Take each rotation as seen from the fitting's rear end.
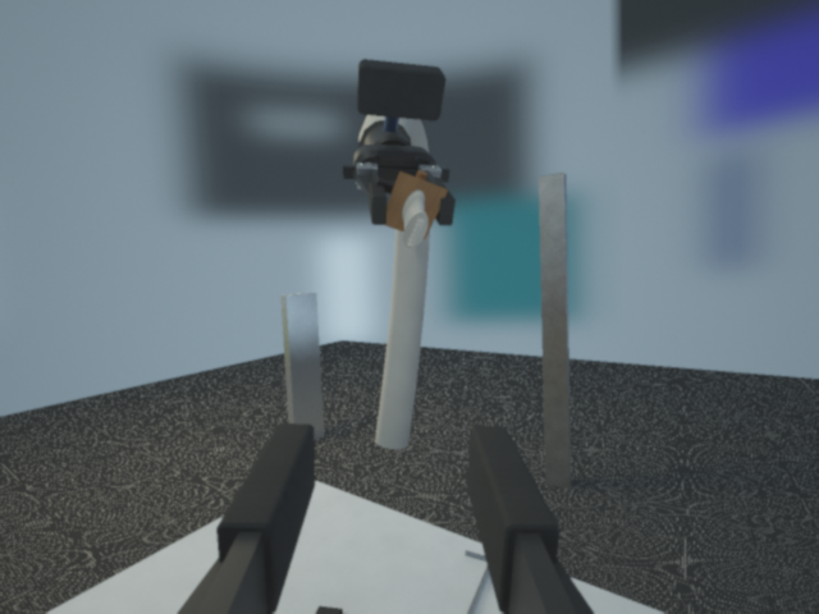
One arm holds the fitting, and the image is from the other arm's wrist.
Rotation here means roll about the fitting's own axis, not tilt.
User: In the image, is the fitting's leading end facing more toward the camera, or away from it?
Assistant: Toward
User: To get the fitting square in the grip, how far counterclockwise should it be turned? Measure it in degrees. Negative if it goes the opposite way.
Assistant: -17
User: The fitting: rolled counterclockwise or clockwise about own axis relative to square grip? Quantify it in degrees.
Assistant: Counterclockwise, 17°
